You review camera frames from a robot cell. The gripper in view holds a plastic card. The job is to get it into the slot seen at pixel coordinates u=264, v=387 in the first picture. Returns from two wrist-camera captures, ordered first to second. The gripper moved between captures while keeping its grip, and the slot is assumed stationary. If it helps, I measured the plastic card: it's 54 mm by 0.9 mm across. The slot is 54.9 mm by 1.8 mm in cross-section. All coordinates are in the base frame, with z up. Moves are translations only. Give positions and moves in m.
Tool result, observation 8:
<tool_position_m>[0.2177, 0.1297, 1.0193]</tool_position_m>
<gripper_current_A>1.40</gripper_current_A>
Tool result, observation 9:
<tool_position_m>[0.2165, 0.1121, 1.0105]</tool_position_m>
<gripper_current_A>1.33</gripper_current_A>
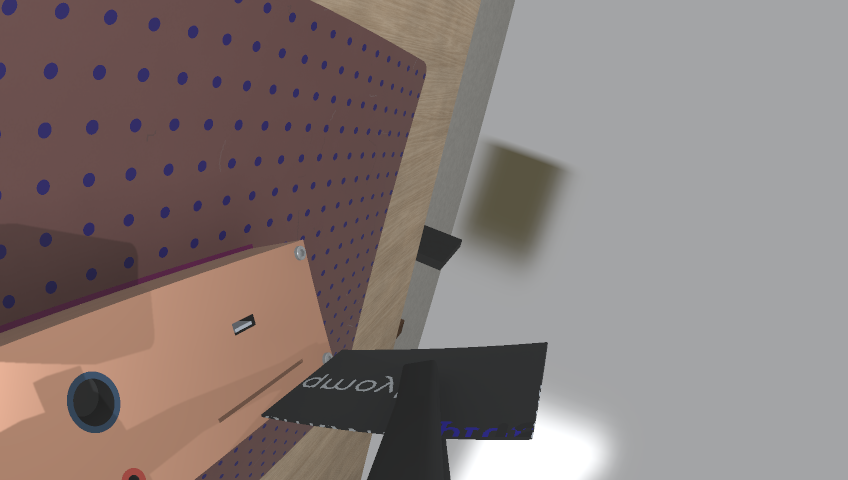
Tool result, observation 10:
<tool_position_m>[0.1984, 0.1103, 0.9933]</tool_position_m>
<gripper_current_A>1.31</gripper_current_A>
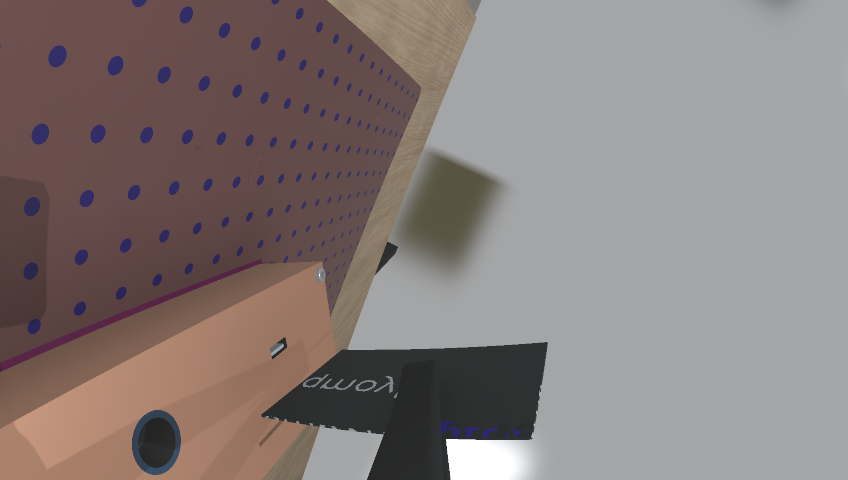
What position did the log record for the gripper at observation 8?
[0.2177, 0.1297, 1.0193]

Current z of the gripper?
0.9933
